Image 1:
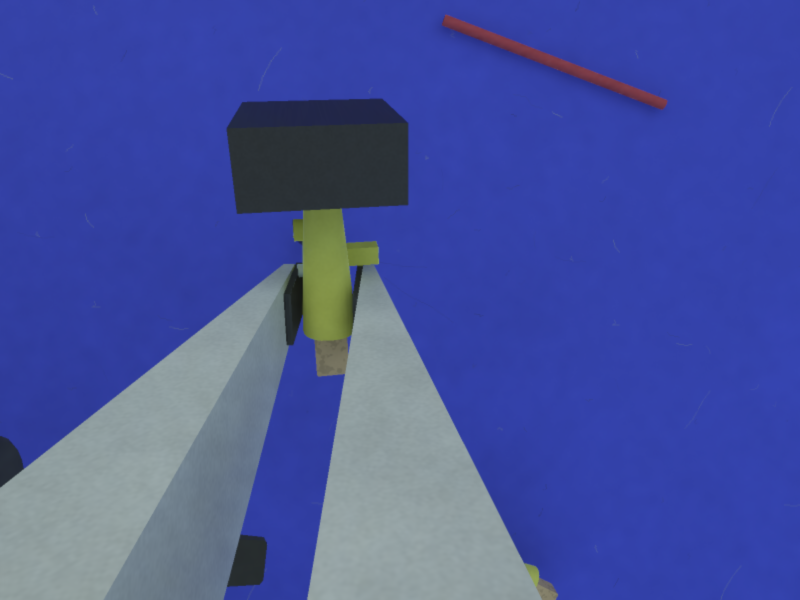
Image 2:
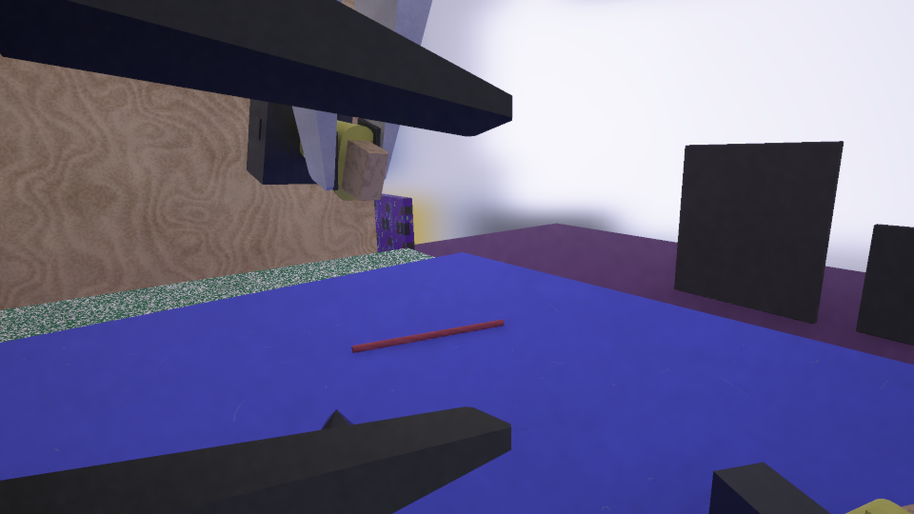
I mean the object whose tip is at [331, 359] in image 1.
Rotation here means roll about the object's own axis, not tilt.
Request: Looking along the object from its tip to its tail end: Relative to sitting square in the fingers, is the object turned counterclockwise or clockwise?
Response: clockwise

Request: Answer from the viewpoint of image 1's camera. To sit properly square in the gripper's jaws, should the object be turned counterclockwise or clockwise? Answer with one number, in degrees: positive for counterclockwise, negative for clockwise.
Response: -8

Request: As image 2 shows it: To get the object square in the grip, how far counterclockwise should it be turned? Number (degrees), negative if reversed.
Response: 8
